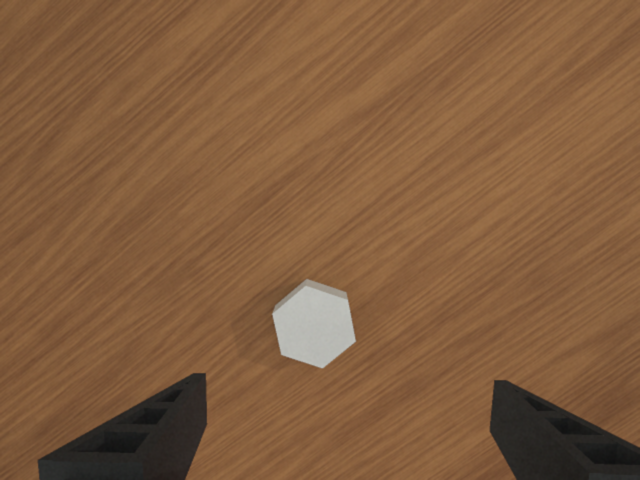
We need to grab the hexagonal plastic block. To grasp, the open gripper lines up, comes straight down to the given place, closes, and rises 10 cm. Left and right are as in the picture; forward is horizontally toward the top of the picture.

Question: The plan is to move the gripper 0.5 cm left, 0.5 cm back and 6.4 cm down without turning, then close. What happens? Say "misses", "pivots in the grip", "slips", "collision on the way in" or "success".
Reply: success
